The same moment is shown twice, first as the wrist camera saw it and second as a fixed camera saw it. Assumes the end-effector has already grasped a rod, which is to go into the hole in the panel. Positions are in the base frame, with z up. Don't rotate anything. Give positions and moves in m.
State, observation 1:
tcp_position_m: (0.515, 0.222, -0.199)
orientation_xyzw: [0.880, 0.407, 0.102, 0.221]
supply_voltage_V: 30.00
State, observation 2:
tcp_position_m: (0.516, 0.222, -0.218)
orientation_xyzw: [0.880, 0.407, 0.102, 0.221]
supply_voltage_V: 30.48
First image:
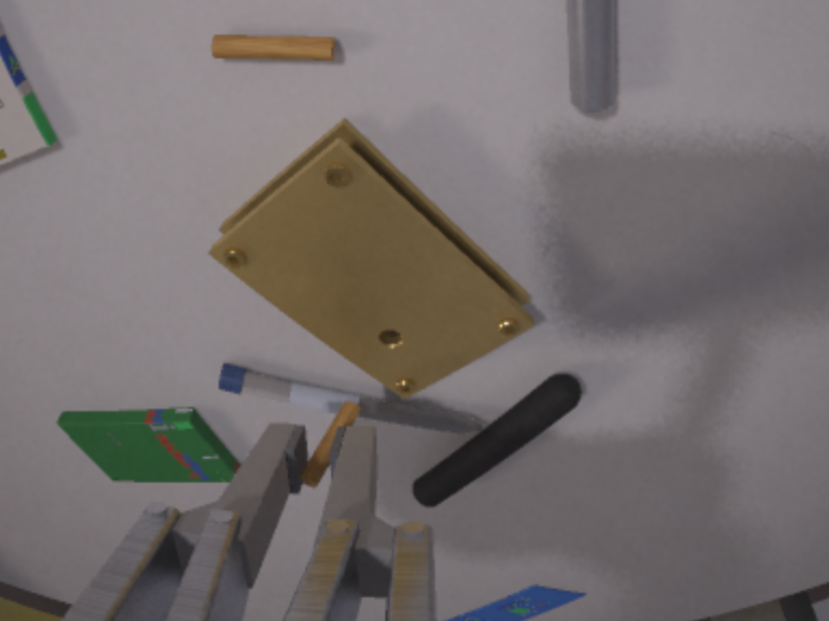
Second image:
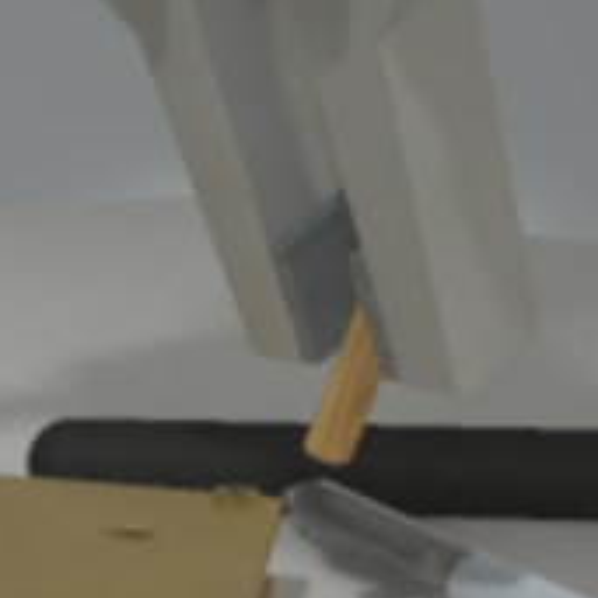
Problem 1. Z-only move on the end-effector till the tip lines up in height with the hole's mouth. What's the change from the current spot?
(0.000, 0.000, -0.011)
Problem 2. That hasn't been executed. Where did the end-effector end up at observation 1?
(0.515, 0.222, -0.199)
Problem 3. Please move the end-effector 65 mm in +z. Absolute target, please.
(0.516, 0.222, -0.153)
